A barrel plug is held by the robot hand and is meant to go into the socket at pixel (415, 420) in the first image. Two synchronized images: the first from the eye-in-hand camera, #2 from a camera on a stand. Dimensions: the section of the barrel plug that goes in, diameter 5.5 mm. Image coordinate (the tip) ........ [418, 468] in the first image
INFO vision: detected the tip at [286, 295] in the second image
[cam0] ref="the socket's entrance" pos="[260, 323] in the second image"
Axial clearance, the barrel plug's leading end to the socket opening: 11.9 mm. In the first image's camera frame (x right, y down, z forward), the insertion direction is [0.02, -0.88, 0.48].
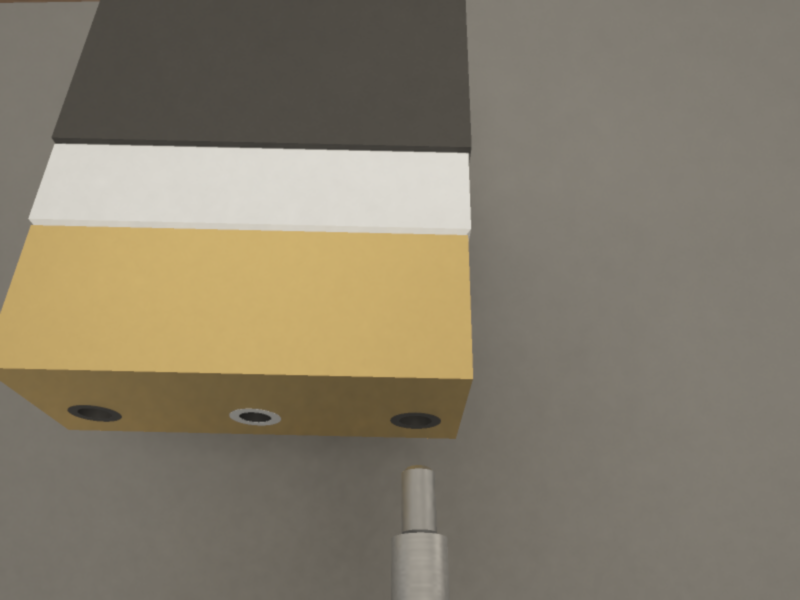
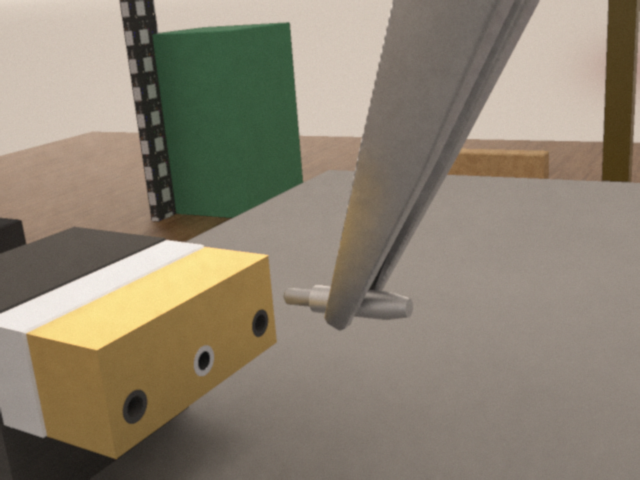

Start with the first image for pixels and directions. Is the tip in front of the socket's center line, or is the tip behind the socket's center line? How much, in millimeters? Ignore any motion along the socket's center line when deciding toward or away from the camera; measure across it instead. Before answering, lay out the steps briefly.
The first image: tip at [418, 468], socket at [415, 420]
The second image: tip at [286, 295], socket at [260, 323]
Let g be the gap along the axis, d the offset away from the first image's camera, and s the offset to the right in the first image
s ≈ 0.5 mm
In the first image it looks 7.7 mm out along the axis: 0.95 g + 0.31 d = 7.7
In the second image it looks -10.2 mm across the axis (down is positive): 0.86 d - 0.5 s = -10.2
Solving: g = 11.9 mm, d = -11.6 mm
So: in front, 11.6 mm
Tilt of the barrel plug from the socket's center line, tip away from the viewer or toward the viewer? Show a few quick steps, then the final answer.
Tip at [418, 468]
10 mm back along its center line: [419, 532]
If it were straight, that would be at [417, 532]
The difference has a component of 0.5 px toward the viewer
At about 1.09 px/mm, that's 0.5 / 1.09 = 0.5 mm
Its back end leans asin(0.5 / 10) = 3° that way, so its tip points away from the viewer
So: away
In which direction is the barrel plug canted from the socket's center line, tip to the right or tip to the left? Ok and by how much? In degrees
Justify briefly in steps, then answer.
Tip at [418, 468]
10 mm back along its center line: [419, 532]
If it were straight, that would be at [417, 532]
The difference has a component of 1.6 px to the right
At about 6.41 px/mm, that's 1.6 / 6.41 = 0.2 mm
Its back end leans asin(0.2 / 10) = 1° that way, so its tip points to the left
So: left, 1 degree
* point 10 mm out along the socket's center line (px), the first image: [415, 474]
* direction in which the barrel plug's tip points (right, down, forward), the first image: [0.00, -0.86, 0.52]
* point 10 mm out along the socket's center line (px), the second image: [284, 327]
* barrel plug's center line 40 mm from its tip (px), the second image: [398, 306]
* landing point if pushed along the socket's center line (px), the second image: [257, 291]
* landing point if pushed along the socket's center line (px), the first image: [418, 399]
